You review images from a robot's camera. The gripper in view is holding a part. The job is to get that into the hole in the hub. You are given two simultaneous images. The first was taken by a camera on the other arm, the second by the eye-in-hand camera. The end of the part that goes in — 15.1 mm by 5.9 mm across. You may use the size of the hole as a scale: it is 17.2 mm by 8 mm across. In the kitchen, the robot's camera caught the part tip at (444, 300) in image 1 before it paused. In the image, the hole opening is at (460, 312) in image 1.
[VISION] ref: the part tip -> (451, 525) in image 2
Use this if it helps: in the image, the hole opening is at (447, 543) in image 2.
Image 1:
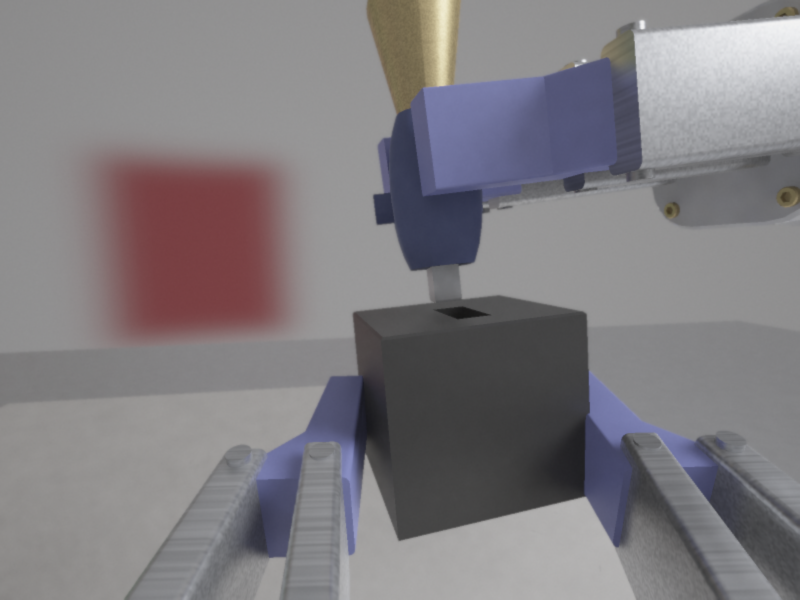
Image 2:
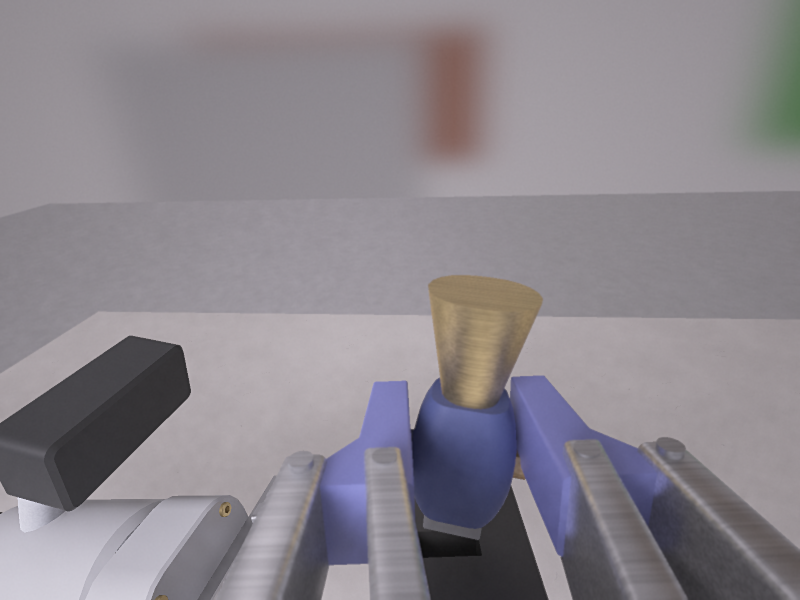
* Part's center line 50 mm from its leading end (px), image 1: (421, 85)
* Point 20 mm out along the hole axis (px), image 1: (454, 225)
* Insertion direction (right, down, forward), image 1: [0.08, 0.99, 0.12]
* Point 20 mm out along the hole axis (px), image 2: (447, 485)
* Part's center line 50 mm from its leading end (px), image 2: (474, 363)
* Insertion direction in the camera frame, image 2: [0.04, 0.93, 0.37]
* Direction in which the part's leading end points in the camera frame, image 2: [-0.06, 0.93, 0.36]
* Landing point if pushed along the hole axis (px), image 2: (451, 533)
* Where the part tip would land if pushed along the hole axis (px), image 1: (445, 312)
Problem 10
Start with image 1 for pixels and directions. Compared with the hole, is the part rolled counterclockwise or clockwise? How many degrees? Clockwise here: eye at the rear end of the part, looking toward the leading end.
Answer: Clockwise, 12 degrees
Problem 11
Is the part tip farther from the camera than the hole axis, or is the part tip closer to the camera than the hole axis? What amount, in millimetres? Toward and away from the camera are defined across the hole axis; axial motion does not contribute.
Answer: 0 mm
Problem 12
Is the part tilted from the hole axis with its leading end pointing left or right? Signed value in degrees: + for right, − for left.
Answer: 2
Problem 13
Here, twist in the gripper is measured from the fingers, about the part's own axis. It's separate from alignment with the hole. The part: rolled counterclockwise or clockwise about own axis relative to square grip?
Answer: Clockwise
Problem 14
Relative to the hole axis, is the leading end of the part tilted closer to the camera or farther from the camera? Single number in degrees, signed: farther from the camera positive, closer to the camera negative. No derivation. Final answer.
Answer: -5
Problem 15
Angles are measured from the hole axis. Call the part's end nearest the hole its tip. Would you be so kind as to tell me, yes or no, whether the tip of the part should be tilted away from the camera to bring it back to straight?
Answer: Yes
